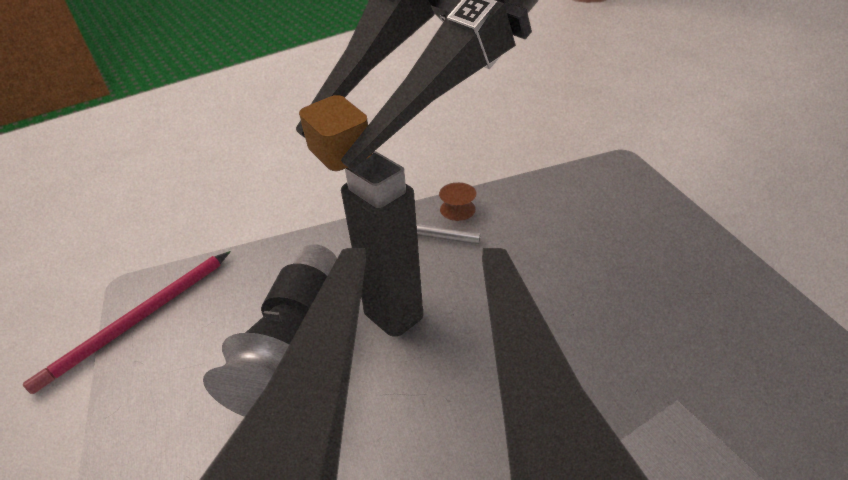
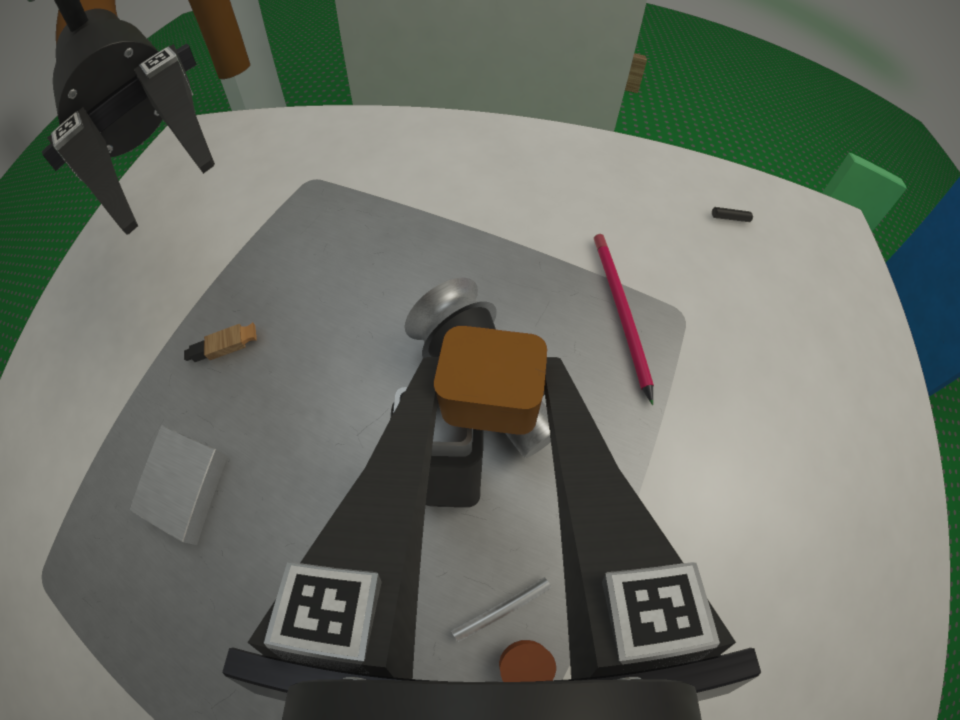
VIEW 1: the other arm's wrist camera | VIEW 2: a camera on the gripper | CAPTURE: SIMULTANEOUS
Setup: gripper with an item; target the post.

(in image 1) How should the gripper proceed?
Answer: Swing the item's rear end 3° farther from the camera, pivoting on its lower end. Roll it 8° counterclockwise, as seen from its rear end. Move the item 15.1 mm right and 12.8 mm closer to the camera. Then push it straight on.
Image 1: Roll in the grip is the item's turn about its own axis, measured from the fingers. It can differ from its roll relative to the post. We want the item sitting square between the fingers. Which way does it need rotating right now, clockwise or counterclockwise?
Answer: It needs rotating counterclockwise, by 8°.
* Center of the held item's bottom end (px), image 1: (339, 149)
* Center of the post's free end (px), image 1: (374, 167)
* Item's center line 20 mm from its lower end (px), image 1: (332, 114)
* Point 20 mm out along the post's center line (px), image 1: (369, 131)
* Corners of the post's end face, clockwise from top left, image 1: (341, 165), (372, 149), (406, 169), (375, 187)
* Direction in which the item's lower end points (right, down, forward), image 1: [0.05, 0.69, 0.72]
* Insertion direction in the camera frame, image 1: [0.05, 0.74, 0.68]
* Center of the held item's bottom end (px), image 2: (491, 396)
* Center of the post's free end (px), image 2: (432, 415)
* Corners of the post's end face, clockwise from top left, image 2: (396, 386), (472, 388), (471, 446), (390, 443)
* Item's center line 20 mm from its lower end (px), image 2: (491, 365)
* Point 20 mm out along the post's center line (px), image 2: (426, 391)
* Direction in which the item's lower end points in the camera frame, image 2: [0.00, 0.52, 0.86]
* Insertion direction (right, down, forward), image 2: [-0.04, 0.48, 0.88]
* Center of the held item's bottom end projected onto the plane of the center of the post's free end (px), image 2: (491, 401)
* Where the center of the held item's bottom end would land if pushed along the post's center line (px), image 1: (341, 157)
